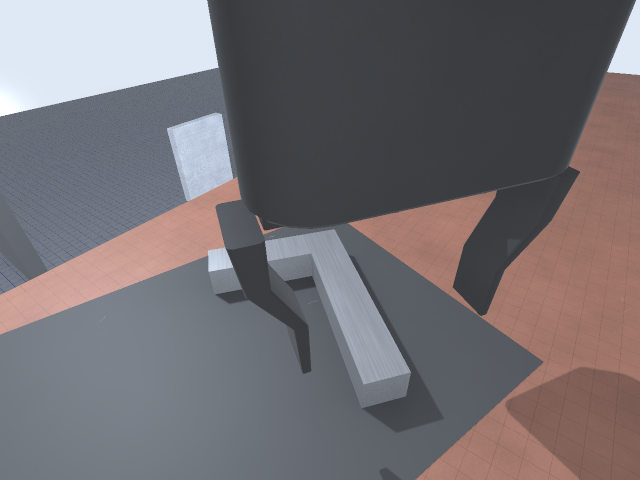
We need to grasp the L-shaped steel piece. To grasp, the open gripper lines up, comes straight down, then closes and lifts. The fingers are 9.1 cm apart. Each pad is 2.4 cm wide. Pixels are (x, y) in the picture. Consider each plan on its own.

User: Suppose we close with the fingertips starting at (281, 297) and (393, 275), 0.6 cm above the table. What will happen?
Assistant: It's held firmly, and lifts cleanly.

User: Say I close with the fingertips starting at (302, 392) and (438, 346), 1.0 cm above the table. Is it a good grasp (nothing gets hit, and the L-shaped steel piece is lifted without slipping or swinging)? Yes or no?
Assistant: No

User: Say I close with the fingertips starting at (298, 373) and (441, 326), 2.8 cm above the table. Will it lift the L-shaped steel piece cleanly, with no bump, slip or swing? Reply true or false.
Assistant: false

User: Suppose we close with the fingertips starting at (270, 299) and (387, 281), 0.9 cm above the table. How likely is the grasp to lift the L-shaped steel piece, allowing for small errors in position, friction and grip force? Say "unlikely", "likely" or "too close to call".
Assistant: likely
